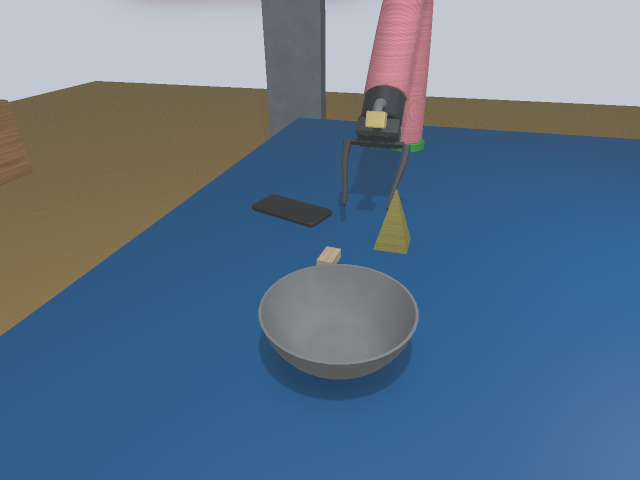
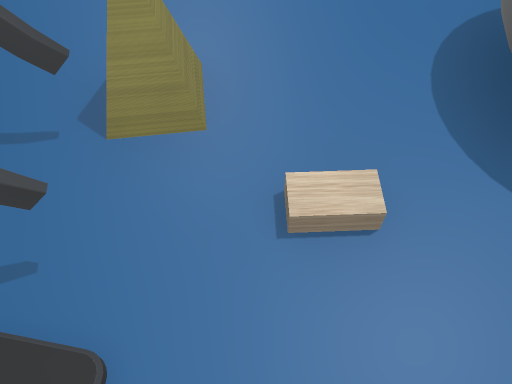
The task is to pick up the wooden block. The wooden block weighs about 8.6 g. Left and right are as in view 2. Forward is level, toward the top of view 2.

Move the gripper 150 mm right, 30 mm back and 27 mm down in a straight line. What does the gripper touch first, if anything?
Nothing
